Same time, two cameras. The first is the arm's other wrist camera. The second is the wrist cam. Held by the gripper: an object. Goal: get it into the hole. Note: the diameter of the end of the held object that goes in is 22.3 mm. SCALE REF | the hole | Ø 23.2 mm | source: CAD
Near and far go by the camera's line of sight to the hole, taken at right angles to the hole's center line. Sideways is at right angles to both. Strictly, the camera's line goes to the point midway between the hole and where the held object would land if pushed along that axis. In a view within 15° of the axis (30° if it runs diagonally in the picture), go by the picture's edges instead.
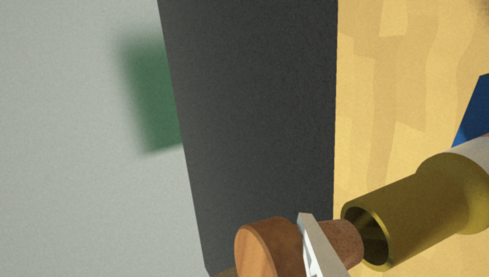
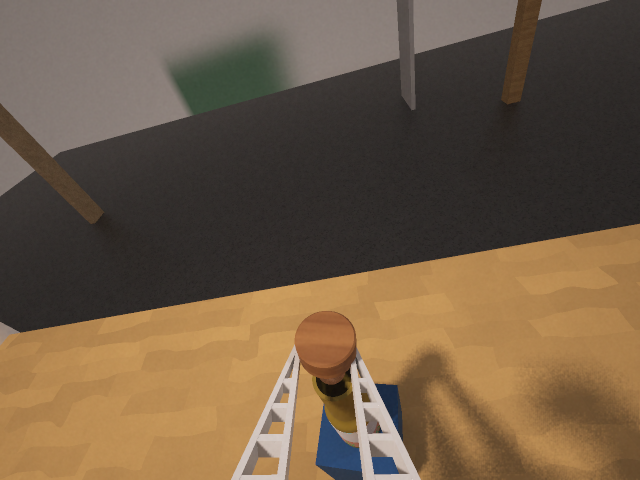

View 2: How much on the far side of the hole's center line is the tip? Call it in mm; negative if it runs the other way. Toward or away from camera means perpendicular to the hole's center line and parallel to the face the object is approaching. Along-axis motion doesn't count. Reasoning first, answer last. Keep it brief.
View 2: tip at [331, 369], hole at [334, 376]
View 1: tip at [347, 241], hole at [364, 235]
Let g be the gap along the axis, d the offset away from view 2's camera, and s the offset to the right in view 2
s ≈ 0.4 mm
In view 2 it looks 4.1 mm out along the axis: 0.41 g + 0.91 d = 4.1
In view 1 it looks 6.8 mm out along the axis: 0.83 g + 0.49 d - 0.24 s = 6.8
Solving: g = 7.7 mm, d = 1.0 mm
Final answer: 1.0
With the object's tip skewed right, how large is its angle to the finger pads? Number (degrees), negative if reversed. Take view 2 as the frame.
5
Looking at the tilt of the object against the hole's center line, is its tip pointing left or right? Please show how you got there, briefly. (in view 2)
Tip at [331, 369]
30 mm back along its center line: [326, 345]
If it were straight, that would be at [319, 346]
The difference has a component of 7.2 px right
At about 1.92 px/mm, that's 7.2 / 1.92 = 3.8 mm
Its rear end leans asin(3.8 / 30) = 7° that way, so its tip points left
Final answer: left
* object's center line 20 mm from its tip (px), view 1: [303, 256]
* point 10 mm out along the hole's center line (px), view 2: [330, 370]
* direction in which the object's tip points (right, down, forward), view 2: [0.10, 0.72, 0.69]
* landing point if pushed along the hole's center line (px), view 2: [334, 374]
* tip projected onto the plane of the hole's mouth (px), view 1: [362, 234]
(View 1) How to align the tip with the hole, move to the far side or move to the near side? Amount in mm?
0.7 mm to the near side
